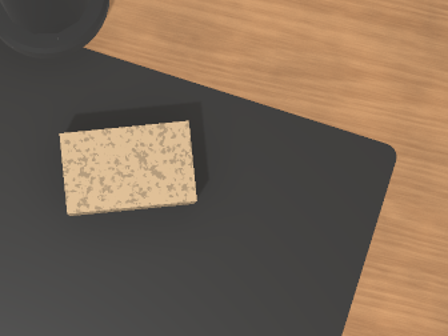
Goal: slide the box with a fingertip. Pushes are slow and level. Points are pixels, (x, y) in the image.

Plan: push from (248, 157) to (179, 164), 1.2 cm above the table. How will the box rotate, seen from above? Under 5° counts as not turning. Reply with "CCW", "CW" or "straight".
straight
